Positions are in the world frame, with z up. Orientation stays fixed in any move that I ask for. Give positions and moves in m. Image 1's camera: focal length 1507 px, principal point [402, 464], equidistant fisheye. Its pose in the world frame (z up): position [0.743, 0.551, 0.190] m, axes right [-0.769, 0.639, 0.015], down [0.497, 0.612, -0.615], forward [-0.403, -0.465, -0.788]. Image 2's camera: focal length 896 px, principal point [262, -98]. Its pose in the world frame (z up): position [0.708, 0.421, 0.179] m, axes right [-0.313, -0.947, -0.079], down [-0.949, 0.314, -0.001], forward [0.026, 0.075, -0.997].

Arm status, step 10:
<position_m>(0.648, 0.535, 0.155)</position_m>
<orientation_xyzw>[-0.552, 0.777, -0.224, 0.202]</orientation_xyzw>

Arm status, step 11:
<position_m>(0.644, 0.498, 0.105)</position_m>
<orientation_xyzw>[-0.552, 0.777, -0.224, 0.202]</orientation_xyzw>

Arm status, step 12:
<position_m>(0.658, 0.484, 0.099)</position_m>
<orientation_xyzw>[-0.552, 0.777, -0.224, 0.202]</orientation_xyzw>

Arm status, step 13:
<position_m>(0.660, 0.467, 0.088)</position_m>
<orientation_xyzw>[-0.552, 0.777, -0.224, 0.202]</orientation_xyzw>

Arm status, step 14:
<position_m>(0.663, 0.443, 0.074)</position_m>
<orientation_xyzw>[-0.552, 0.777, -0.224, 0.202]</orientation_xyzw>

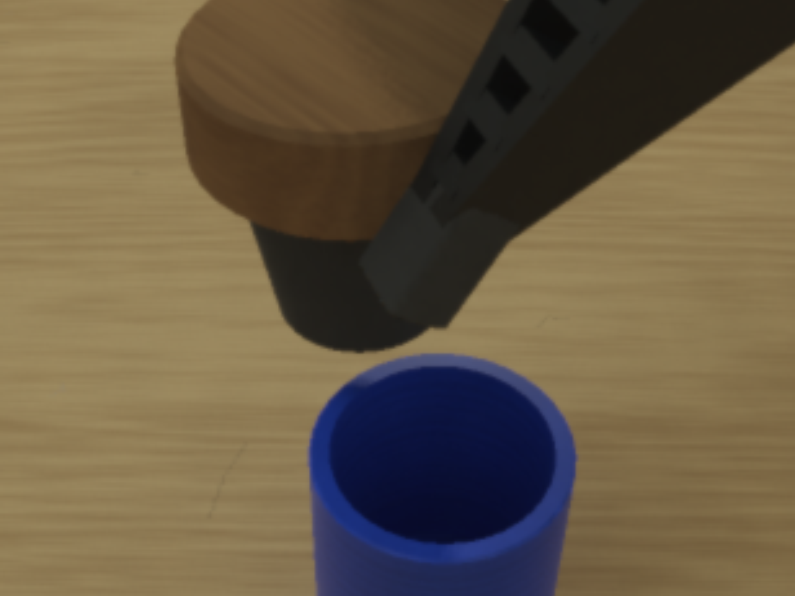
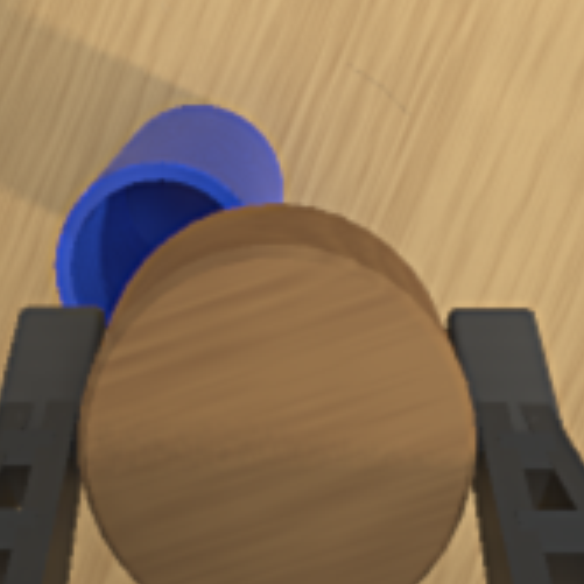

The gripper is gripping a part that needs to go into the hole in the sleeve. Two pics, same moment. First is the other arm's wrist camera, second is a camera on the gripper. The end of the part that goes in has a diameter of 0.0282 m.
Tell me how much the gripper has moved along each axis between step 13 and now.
(0.003, -0.024, -0.014)

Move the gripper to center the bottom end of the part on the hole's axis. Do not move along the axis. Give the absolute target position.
(0.665, 0.462, 0.074)

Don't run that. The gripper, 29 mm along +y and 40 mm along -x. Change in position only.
(-0.040, 0.029, 0.000)
